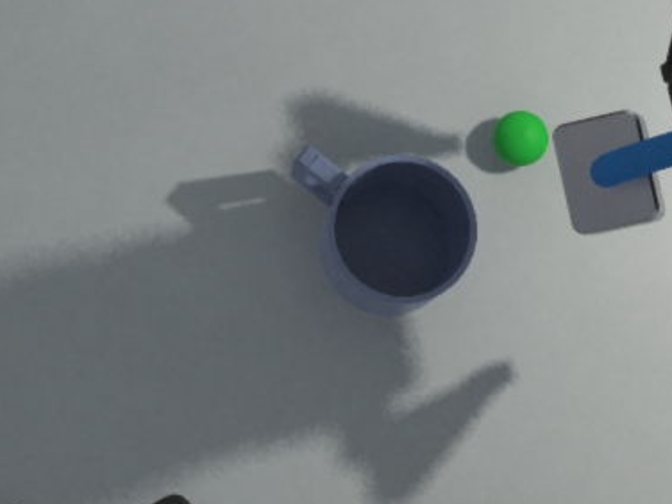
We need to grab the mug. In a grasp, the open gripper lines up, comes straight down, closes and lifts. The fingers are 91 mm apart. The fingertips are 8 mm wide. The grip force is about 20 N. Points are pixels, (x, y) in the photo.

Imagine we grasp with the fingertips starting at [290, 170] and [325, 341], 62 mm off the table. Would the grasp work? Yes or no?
No
